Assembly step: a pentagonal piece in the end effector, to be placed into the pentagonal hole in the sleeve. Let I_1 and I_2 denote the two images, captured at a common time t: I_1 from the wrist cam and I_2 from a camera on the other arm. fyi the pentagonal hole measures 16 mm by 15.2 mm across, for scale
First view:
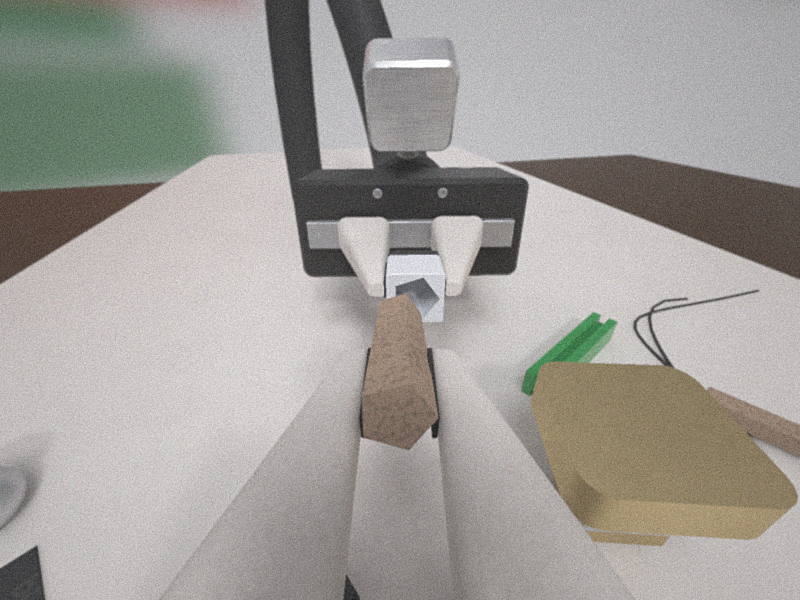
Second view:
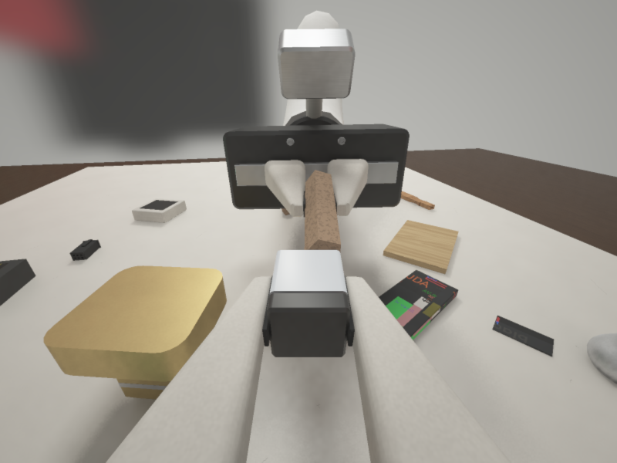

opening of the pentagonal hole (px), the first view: [415, 299]
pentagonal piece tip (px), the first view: [398, 314]
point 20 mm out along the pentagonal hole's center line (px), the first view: [418, 330]
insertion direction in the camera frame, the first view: [0.00, -0.45, 0.89]
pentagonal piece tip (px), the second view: [324, 253]
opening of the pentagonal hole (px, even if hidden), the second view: [308, 272]
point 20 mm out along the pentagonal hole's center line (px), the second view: [308, 239]
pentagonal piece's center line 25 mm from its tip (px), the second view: [321, 212]
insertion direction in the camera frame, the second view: [0.00, 0.52, -0.85]
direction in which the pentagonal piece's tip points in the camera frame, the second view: [0.00, 0.65, -0.76]
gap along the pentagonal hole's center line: 10.6 mm
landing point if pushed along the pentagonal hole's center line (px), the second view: [325, 272]
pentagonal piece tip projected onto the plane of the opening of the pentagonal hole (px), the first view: [398, 298]
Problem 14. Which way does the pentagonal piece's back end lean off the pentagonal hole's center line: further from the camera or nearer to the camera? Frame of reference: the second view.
nearer
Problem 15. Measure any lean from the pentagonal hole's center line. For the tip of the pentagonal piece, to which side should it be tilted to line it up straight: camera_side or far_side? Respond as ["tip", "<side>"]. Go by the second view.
["tip", "camera_side"]
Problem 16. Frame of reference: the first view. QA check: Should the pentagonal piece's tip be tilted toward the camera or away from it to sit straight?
The tip should be tilted 9° toward the camera.
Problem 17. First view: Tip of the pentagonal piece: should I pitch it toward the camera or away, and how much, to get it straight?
Toward, 9°
